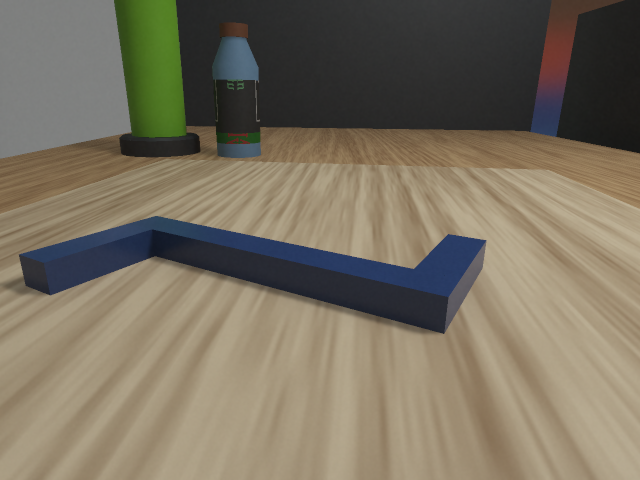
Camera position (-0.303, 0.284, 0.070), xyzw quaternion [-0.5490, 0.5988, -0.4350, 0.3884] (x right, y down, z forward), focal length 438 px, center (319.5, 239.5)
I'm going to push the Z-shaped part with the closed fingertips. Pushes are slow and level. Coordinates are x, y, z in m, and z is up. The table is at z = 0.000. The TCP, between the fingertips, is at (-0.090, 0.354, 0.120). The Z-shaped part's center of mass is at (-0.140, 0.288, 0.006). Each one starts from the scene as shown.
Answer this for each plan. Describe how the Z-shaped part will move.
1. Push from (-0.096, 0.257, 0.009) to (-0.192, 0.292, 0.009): It slides, and turns clockwise by about 30° (seen from above).
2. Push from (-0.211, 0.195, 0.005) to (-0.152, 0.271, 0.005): It slides along with almost no turn.
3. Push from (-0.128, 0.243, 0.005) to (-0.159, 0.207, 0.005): It slides, and turns clockwise by about 10° (seen from above).
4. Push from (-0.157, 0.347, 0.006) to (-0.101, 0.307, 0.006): It slides, and turns clockwise by about 25° (seen from above).
